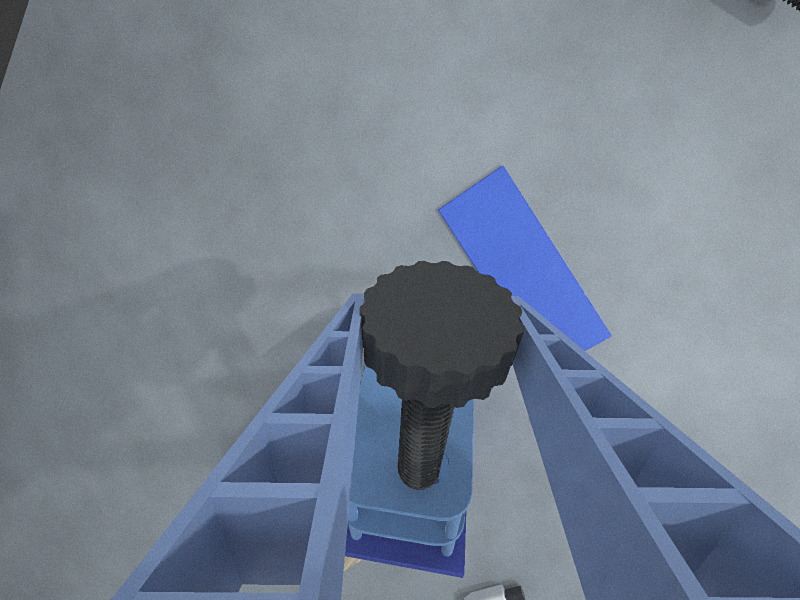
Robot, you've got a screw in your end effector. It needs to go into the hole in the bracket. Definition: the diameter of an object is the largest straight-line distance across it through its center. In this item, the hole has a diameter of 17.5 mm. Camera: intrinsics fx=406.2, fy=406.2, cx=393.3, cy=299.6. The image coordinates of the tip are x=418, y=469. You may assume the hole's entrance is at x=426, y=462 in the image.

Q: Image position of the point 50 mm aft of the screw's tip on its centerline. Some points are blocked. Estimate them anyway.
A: x=429, y=389
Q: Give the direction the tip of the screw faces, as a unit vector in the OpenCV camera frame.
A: [-0.02, 0.74, 0.67]
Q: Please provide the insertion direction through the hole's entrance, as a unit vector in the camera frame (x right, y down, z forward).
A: [0.02, 0.74, 0.67]
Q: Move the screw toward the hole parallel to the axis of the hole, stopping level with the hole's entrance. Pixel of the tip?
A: x=418, y=475
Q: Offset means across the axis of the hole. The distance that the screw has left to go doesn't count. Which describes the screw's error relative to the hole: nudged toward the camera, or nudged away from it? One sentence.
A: It's nudged toward the camera.
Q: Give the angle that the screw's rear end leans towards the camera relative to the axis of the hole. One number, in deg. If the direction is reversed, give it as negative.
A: 0
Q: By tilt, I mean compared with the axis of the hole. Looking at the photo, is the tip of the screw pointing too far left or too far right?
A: It's pointing too far left.
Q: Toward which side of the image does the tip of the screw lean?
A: Left
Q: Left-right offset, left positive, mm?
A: 2.8 mm
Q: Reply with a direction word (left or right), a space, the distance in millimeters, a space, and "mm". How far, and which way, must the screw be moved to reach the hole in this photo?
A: right 2.8 mm
